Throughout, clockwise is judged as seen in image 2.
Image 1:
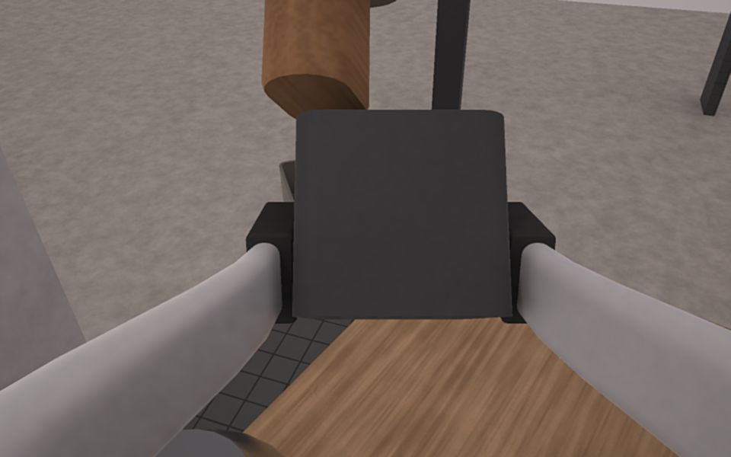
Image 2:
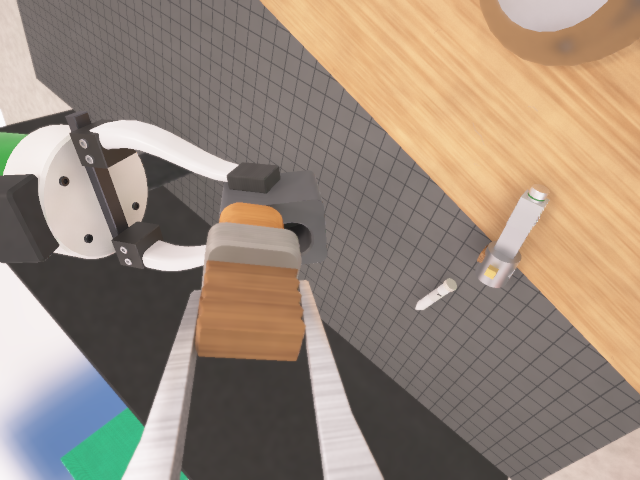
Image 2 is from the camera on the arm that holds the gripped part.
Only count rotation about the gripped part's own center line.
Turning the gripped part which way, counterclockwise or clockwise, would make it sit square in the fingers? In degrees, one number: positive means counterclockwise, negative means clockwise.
13.4
